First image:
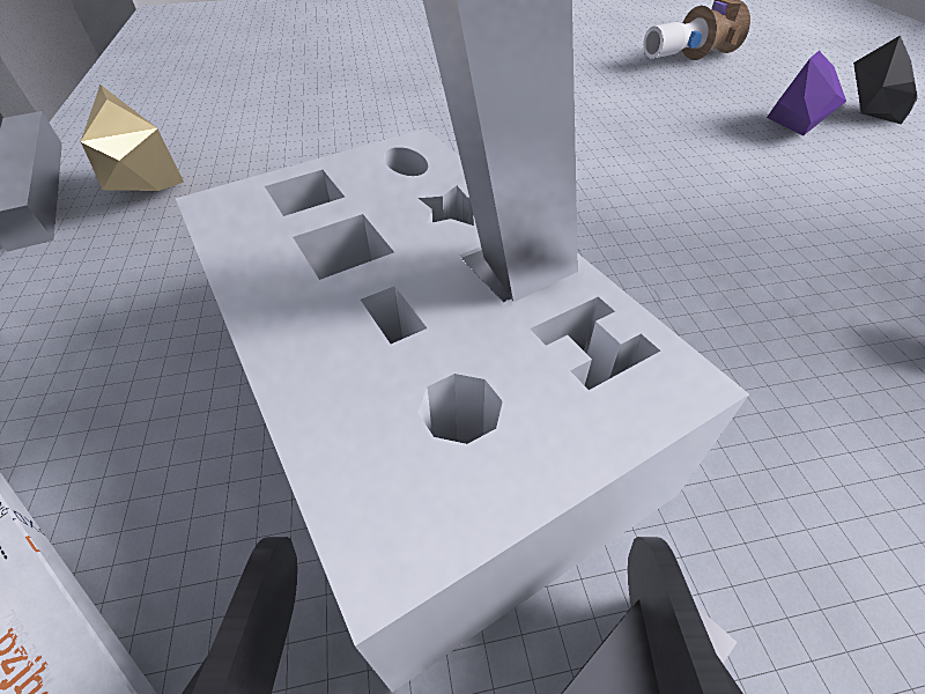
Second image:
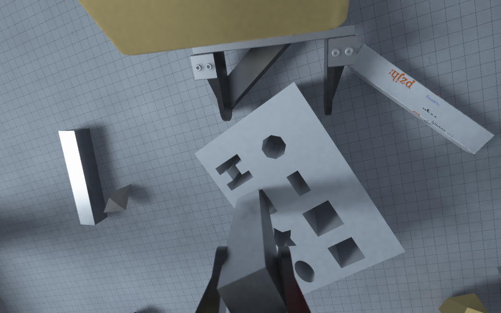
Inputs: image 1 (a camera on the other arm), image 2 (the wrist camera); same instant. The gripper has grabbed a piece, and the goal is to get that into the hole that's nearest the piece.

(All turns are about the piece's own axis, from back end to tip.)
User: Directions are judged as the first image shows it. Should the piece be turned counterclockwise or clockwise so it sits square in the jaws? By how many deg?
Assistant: 26° clockwise
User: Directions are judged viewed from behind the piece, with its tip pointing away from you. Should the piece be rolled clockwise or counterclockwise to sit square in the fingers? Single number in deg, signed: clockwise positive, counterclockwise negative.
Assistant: +26
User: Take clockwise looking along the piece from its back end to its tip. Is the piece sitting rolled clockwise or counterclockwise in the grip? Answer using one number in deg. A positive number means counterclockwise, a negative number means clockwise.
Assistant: +26
